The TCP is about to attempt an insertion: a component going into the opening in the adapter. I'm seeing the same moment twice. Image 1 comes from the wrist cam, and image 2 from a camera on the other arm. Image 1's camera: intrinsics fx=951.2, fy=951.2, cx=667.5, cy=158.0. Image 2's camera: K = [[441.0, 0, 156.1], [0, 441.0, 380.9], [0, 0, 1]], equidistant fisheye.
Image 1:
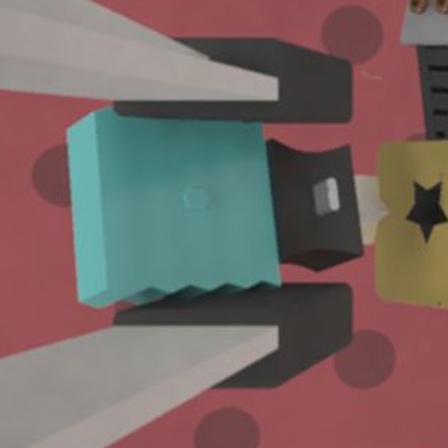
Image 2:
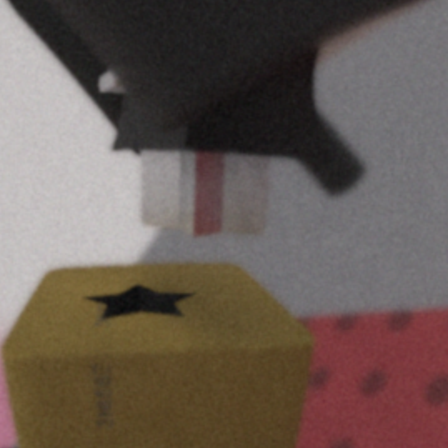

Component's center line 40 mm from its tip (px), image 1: (117, 206)
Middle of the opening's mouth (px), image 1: (427, 209)
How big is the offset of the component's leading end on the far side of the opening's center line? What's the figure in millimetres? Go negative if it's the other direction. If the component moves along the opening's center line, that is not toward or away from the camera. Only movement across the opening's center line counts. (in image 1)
6.0
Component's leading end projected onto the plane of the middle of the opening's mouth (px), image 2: (202, 299)
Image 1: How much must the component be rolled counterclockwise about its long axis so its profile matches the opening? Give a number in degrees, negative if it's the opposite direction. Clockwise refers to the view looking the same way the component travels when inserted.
-16
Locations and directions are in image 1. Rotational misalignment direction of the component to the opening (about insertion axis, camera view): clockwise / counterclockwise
counterclockwise
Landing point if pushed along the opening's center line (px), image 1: (404, 208)
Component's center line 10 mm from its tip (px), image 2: (208, 119)
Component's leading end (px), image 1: (369, 209)
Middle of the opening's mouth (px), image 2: (140, 300)
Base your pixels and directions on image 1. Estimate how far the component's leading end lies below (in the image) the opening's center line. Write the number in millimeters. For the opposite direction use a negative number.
-0.3
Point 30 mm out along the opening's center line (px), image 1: (263, 214)
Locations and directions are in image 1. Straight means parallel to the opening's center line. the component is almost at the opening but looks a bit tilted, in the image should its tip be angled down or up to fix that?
its tip should be angled up.
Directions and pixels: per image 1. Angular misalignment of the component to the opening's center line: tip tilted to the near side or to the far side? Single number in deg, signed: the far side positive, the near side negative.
-1
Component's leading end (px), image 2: (204, 226)
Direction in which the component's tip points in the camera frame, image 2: [-0.01, 0.87, 0.50]
